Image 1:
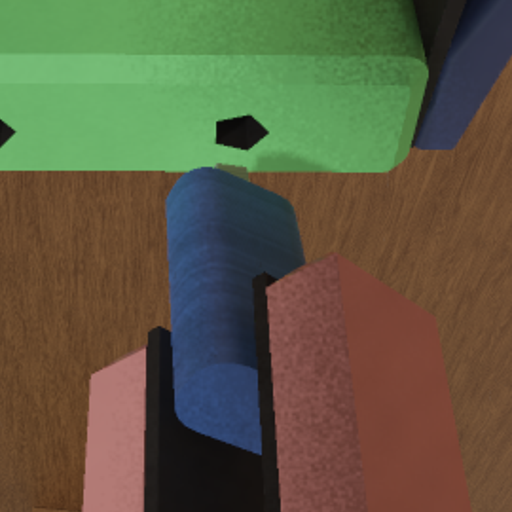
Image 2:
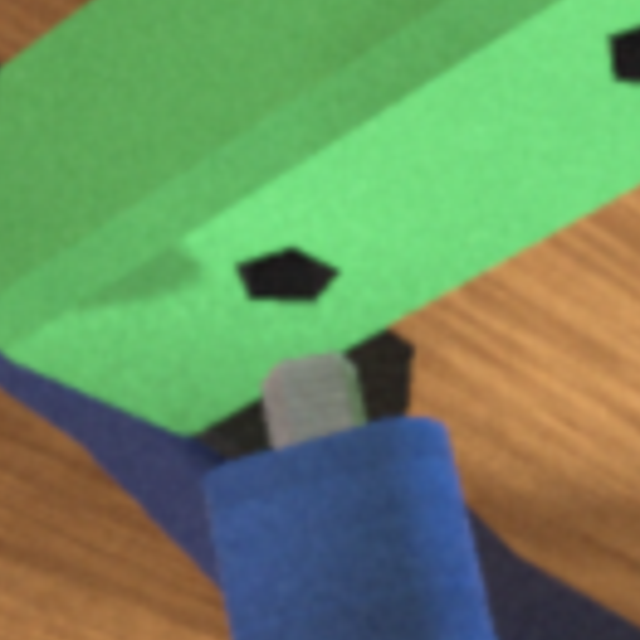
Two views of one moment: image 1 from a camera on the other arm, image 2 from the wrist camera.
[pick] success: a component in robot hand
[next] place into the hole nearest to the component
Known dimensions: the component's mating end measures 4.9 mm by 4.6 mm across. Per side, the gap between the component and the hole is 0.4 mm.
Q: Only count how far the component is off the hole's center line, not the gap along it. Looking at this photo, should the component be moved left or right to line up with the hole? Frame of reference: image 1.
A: It should be moved right.
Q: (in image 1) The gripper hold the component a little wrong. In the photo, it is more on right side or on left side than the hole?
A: Left side
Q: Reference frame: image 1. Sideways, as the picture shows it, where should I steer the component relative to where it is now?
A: Further right
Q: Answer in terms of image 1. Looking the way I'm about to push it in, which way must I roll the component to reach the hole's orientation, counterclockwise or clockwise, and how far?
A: Counterclockwise, 29°.
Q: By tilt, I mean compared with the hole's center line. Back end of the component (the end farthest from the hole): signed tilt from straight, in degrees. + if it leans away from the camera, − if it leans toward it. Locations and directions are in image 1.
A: -17°
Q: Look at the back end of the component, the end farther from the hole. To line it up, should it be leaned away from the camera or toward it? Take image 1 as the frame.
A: Away
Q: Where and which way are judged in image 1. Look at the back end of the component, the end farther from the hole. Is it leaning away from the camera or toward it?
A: Toward it
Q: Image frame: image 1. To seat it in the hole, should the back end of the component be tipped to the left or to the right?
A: left
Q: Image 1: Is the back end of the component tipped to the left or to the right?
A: right
